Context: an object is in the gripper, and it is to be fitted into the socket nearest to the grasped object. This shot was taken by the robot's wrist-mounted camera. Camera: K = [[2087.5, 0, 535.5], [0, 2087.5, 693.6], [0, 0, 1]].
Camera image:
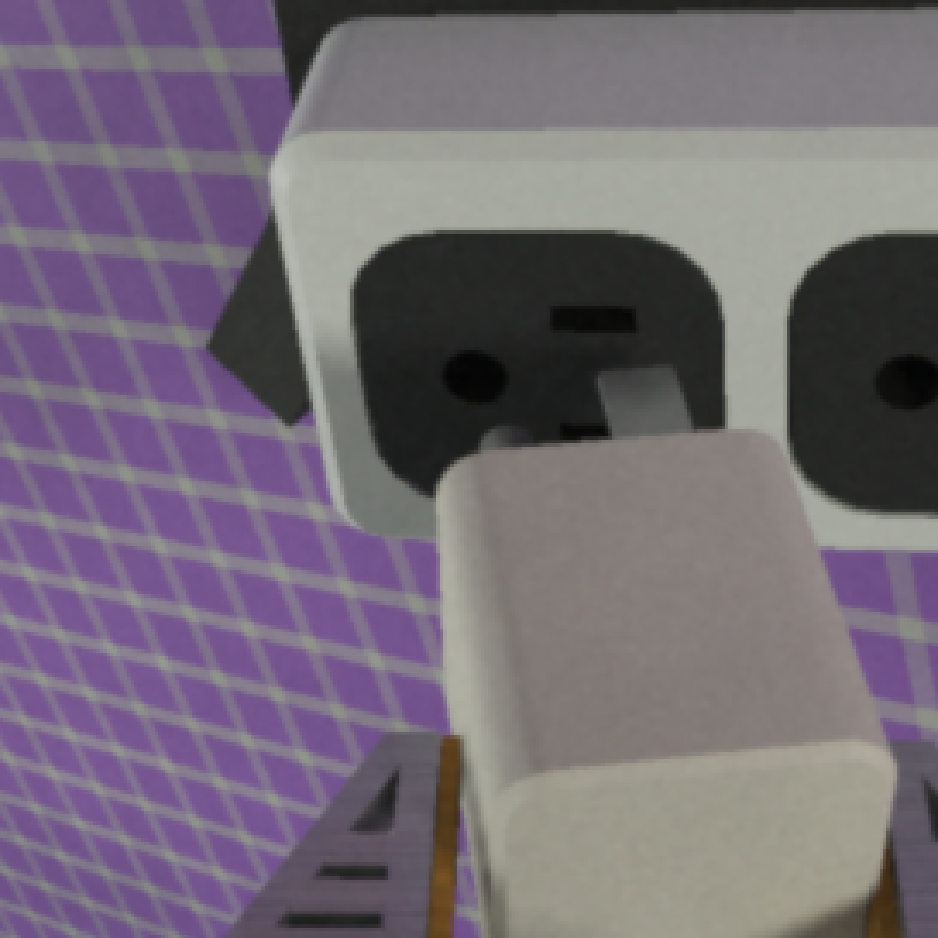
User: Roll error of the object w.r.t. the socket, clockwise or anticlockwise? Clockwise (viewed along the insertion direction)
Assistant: Clockwise
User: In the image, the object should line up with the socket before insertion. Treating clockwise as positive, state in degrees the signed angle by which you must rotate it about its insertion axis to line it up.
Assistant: -5°
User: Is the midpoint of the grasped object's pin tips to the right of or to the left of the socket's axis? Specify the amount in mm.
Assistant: 3.9 mm right
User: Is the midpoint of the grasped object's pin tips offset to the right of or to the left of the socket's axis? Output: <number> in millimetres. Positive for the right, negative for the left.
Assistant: +3.9
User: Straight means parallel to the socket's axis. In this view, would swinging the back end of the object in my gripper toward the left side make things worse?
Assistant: No
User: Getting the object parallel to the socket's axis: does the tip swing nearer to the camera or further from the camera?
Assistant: Nearer
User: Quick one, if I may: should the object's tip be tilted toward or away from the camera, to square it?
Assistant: Toward
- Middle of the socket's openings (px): (540, 378)
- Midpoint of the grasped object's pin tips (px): (573, 438)
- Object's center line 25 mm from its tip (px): (622, 635)
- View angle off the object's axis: 39 deg
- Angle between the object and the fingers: 10 deg
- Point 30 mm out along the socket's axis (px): (491, 607)
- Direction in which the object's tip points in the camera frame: [-0.14, -0.70, 0.70]
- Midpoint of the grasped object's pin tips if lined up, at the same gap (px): (528, 434)
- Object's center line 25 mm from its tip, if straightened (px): (536, 638)
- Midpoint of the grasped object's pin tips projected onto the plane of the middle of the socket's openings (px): (584, 382)
